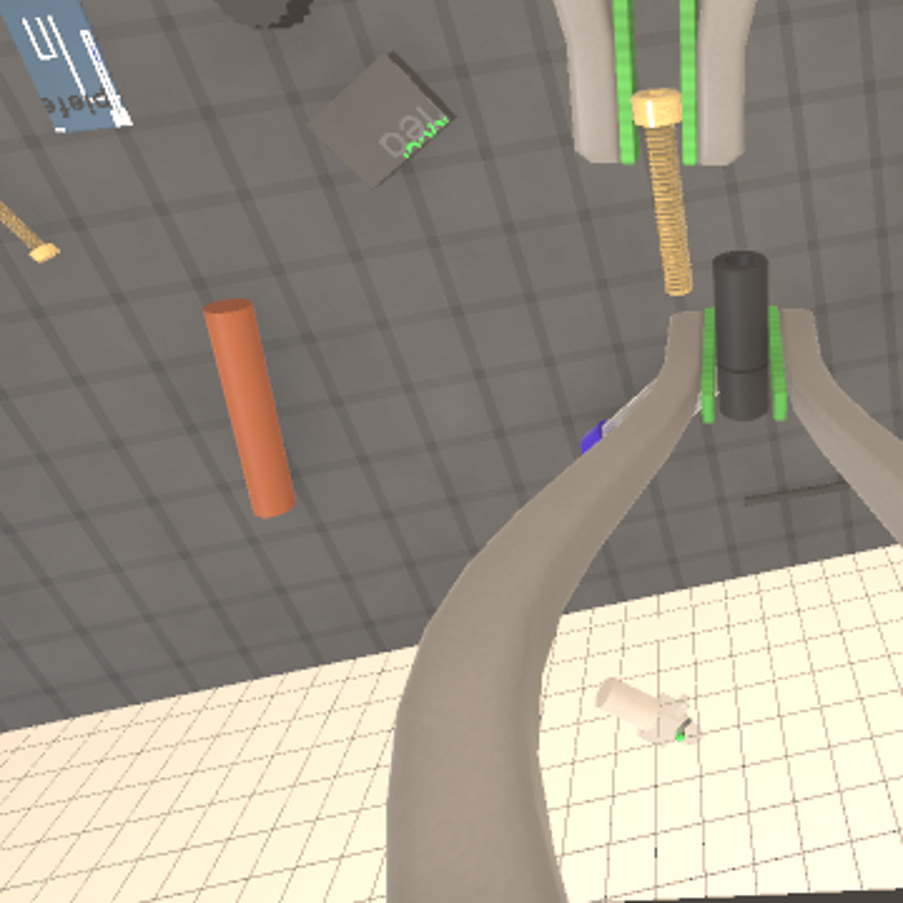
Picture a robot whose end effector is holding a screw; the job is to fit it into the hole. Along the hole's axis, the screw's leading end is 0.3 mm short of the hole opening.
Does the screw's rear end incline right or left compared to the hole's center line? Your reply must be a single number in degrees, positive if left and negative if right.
3

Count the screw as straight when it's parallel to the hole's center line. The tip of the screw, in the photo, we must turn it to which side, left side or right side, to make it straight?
left

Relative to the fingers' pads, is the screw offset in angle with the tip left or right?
Right

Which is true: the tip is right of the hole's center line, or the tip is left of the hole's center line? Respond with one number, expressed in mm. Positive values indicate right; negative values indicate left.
-11.6

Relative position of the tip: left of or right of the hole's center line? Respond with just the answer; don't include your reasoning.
Left

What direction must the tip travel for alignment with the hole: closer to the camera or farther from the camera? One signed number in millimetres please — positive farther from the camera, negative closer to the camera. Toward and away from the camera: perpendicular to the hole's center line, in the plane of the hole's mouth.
13.8

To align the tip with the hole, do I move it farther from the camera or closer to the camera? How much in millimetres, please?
13.8 mm farther
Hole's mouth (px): (740, 259)
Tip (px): (679, 289)
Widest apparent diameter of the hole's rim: 31 px
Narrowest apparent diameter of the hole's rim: 12 px
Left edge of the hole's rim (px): (724, 260)
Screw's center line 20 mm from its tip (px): (666, 180)
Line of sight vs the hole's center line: 68°
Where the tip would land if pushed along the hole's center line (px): (679, 290)
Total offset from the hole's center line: 18.0 mm
